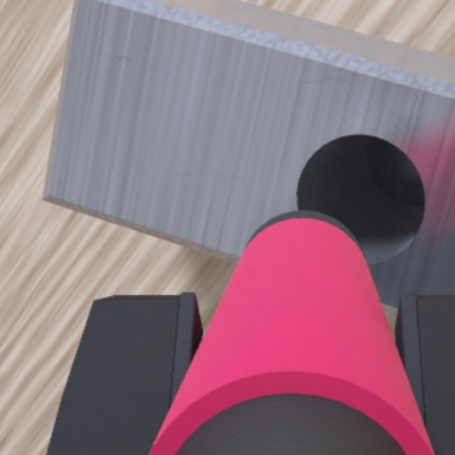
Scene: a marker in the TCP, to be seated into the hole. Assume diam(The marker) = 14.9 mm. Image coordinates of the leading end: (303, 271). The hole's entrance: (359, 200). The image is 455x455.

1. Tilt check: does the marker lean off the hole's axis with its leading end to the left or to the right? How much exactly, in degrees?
Left, 16 deg
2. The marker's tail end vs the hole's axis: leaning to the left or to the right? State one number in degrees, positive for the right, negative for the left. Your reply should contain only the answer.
16
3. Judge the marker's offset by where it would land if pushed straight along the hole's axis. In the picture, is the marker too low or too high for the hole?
It's too low in the picture.
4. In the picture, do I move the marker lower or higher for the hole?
Move it higher in the picture.
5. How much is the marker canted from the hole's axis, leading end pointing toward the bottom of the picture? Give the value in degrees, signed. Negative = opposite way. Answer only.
5
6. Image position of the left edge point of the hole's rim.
(296, 197)
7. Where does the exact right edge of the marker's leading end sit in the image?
(357, 272)
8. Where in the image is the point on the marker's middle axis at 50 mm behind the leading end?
(296, 405)
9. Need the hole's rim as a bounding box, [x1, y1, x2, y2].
[297, 134, 424, 264]
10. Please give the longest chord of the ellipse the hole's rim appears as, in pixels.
132 px
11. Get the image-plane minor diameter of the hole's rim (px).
126 px
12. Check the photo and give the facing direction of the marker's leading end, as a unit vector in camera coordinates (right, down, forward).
[0.00, -0.15, 0.99]
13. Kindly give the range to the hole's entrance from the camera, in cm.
12.2 cm
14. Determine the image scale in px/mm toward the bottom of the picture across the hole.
7.6
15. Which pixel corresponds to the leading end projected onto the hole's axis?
(333, 221)
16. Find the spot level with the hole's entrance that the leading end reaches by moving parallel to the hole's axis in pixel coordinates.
(332, 246)
